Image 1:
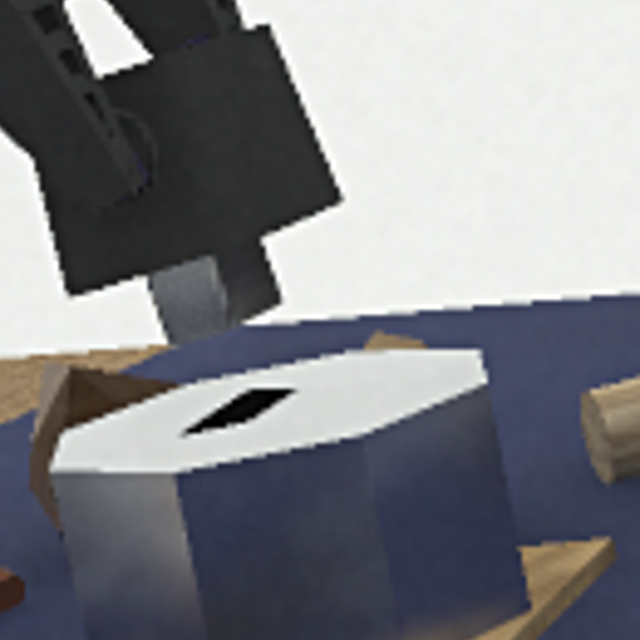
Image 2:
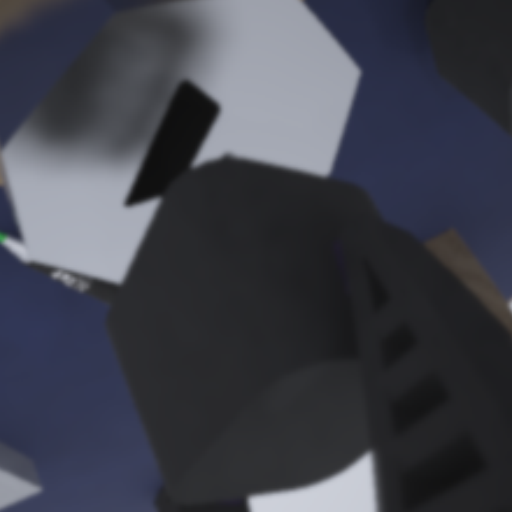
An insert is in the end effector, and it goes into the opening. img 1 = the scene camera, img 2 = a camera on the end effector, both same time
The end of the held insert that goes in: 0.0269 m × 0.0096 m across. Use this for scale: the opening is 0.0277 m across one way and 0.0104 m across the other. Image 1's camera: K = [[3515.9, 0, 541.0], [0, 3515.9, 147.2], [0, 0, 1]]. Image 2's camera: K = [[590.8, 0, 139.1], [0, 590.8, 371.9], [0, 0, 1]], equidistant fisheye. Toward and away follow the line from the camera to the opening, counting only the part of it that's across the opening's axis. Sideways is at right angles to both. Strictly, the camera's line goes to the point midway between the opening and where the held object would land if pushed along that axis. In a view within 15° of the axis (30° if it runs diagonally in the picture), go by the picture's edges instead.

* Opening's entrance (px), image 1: (243,408)
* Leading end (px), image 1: (233,323)
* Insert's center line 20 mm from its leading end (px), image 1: (190,196)
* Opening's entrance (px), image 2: (175,149)
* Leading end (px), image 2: (214,218)
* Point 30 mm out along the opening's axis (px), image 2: (258,282)
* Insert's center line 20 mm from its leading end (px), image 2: (258,312)
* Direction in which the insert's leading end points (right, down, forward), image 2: [-0.24, -0.82, 0.52]
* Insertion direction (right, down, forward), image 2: [-0.36, -0.83, 0.42]
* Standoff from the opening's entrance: 13.6 mm
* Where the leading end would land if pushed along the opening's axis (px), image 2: (180,164)
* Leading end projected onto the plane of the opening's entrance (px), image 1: (251,412)
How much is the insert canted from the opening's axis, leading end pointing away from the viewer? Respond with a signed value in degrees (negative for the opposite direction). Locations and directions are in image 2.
8
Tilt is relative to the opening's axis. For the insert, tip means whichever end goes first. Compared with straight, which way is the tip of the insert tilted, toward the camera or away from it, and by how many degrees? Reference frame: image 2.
Away from the camera, 8°
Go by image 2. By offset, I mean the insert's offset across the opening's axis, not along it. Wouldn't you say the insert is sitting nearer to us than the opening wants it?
No
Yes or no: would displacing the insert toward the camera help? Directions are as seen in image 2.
Yes
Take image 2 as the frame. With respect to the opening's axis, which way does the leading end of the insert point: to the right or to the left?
Right
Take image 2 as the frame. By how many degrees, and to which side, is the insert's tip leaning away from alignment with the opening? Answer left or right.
4 degrees, right
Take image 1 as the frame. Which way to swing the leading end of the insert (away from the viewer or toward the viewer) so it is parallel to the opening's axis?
Away
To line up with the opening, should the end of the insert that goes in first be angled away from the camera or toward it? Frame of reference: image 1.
away
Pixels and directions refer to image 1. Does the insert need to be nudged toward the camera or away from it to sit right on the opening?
Away from it
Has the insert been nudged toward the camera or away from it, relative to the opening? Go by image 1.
Toward it
